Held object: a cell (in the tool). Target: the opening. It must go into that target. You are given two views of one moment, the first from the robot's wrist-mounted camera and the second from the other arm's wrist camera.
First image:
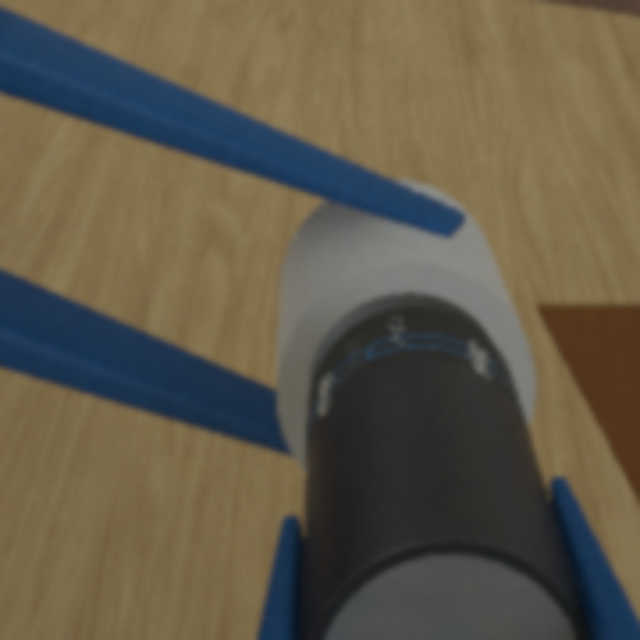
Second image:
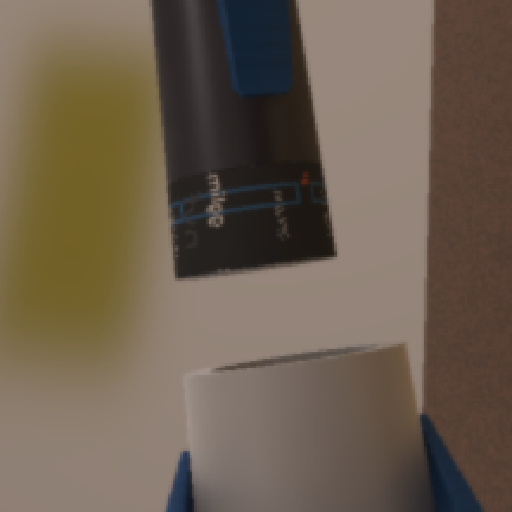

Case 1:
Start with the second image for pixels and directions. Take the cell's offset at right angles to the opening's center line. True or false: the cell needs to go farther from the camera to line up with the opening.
True
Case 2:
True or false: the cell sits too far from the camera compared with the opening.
False
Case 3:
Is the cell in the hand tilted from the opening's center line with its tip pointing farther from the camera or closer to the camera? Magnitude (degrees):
1° farther
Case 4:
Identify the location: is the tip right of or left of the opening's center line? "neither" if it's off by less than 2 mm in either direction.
left
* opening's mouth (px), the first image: (406, 390)
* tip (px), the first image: (412, 409)
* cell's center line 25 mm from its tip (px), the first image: (424, 501)
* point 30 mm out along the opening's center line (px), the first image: (424, 491)
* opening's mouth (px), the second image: (295, 357)
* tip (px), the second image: (256, 269)
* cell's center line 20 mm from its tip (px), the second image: (244, 169)
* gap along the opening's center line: 17.2 mm
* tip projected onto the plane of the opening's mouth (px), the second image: (268, 362)
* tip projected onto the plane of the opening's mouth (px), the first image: (403, 358)
